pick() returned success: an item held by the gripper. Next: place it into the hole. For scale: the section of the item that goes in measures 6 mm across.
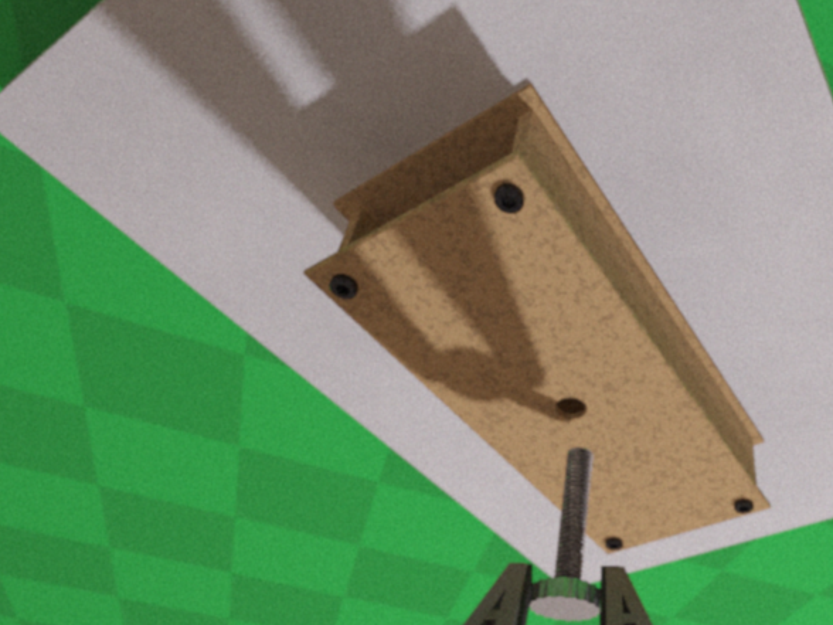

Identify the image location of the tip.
(580, 452)
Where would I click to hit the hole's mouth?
(571, 408)
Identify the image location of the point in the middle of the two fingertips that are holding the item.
(566, 576)
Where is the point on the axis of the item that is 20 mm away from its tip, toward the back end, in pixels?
(572, 534)
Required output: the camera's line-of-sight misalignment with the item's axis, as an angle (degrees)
60
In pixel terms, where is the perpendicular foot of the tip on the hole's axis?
(568, 436)
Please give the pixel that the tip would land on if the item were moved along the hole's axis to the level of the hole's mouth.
(582, 425)
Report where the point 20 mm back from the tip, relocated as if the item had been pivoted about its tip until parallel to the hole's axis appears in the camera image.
(574, 527)
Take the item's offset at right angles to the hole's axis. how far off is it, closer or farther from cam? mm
farther, 5 mm
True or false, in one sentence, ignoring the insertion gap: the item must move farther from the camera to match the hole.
False, it must not move farther from the camera.
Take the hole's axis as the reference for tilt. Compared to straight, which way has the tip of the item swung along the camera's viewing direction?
Toward the camera
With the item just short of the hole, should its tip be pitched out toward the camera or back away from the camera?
Back away from the camera
